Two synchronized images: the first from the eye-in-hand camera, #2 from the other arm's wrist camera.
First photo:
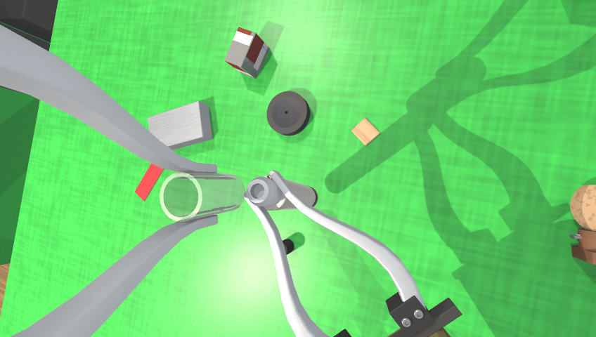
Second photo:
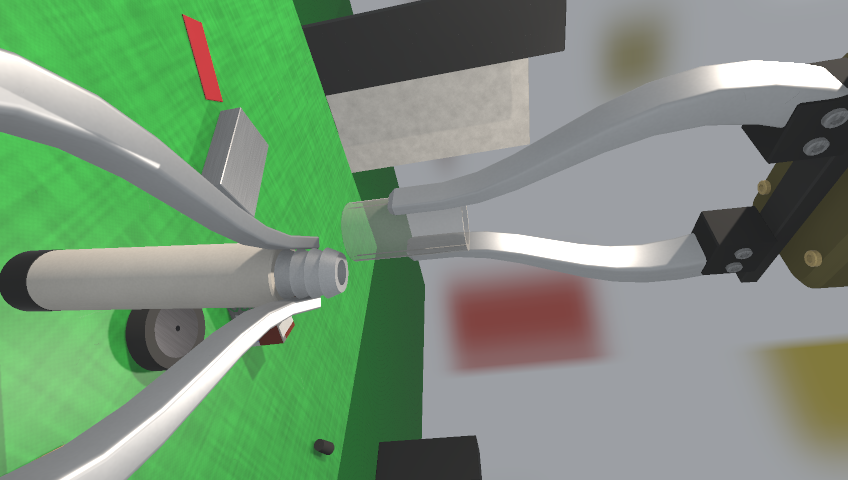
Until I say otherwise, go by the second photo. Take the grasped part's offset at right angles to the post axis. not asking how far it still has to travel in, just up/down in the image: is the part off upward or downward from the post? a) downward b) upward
b
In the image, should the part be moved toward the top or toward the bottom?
Bottom
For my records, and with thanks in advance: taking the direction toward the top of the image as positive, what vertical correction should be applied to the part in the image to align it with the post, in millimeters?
-14 mm
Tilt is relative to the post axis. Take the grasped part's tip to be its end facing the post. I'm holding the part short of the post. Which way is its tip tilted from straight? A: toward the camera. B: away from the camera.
B
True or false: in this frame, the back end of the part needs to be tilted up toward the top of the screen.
False
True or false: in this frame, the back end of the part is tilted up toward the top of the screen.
True
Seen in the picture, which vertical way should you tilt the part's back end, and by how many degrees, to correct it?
Down, 4°
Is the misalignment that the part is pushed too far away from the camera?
Yes
